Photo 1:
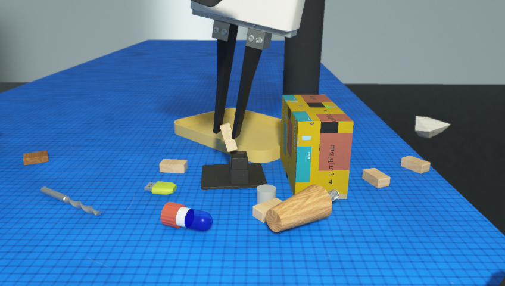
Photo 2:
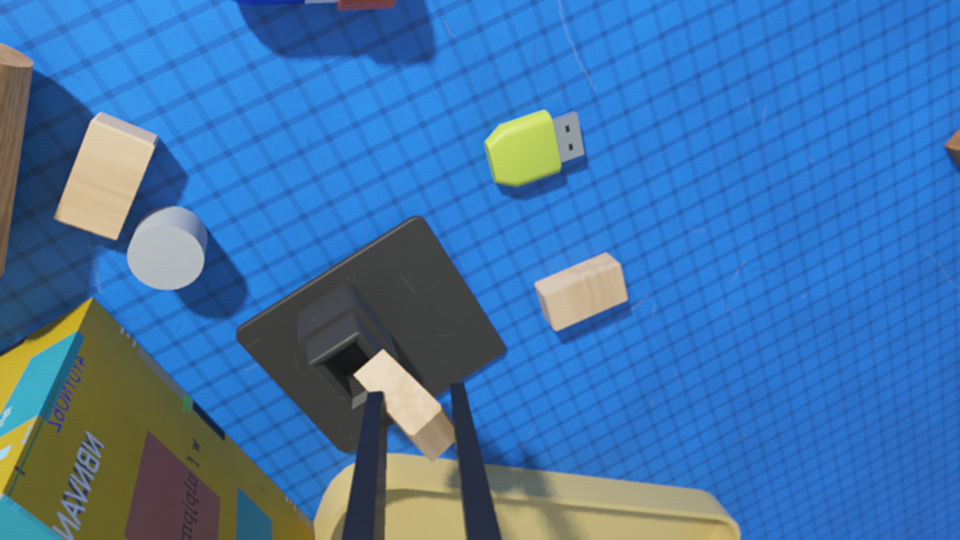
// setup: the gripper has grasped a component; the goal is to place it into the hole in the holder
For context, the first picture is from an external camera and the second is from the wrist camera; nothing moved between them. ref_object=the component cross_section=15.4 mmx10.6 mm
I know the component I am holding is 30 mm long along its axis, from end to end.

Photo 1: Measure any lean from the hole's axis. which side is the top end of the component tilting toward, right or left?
left

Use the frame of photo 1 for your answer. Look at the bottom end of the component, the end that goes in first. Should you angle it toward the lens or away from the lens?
away

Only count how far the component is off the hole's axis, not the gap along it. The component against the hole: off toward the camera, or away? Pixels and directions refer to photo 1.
away

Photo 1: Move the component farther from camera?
No

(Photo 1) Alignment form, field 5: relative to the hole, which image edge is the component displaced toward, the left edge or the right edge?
Left edge
